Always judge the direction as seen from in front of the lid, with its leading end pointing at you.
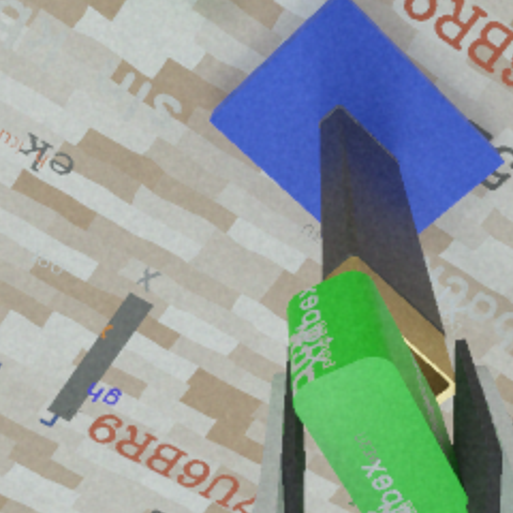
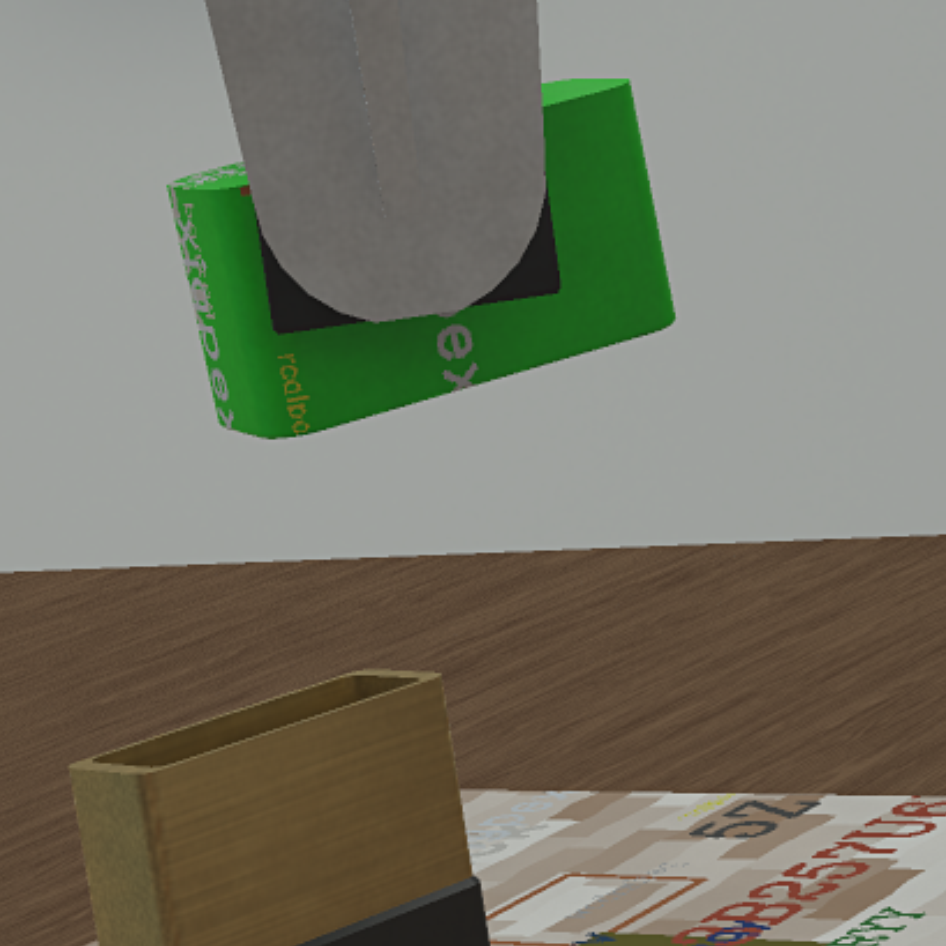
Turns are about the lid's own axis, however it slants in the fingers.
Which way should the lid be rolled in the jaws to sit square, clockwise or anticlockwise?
Anticlockwise
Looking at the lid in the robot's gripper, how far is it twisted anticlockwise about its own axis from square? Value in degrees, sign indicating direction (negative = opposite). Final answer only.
-22.8
